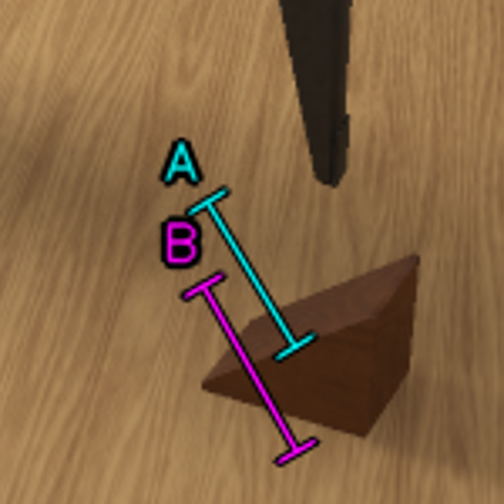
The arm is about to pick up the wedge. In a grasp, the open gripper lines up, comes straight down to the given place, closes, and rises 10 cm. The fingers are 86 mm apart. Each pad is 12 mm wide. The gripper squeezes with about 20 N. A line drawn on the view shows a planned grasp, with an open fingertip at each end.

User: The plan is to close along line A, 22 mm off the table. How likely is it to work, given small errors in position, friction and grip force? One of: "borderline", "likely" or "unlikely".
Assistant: unlikely
